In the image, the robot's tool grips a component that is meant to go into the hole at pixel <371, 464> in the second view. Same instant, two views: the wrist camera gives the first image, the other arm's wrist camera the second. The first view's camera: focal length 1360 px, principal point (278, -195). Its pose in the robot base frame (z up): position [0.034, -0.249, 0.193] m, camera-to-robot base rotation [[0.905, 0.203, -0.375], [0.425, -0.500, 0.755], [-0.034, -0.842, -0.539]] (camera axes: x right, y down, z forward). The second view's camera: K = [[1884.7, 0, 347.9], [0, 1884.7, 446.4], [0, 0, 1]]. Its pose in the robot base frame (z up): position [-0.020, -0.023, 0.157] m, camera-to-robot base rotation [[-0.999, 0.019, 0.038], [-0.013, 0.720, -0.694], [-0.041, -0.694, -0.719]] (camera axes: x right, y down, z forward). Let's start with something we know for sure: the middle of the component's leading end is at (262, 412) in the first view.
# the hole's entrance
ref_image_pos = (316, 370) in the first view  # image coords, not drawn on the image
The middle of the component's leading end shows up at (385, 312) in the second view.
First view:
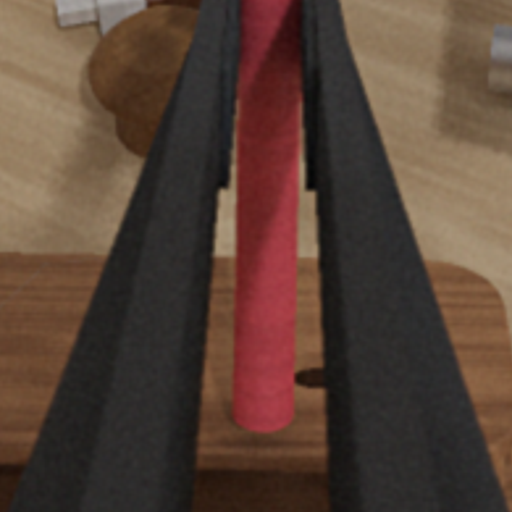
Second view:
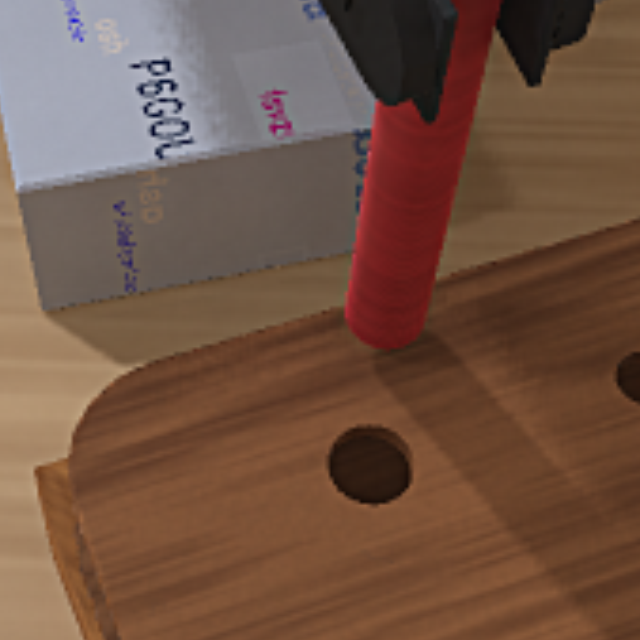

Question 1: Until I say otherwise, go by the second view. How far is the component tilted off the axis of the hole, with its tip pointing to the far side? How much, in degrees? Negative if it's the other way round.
2
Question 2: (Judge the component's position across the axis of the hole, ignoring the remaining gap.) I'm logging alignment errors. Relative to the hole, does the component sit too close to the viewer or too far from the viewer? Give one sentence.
It sits too far from the viewer.
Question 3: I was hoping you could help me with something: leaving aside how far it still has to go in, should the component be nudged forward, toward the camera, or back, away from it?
forward
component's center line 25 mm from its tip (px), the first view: (266, 230)
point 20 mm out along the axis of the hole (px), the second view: (395, 367)
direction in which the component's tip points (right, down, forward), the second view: [-0.07, 0.38, 0.92]
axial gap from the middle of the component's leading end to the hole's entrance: 3.0 mm
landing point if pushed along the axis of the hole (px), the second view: (382, 327)
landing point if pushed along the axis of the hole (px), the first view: (263, 433)
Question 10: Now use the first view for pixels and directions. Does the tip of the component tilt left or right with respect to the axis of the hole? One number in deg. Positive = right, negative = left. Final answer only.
-2
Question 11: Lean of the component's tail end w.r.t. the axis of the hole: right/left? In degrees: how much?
2° right
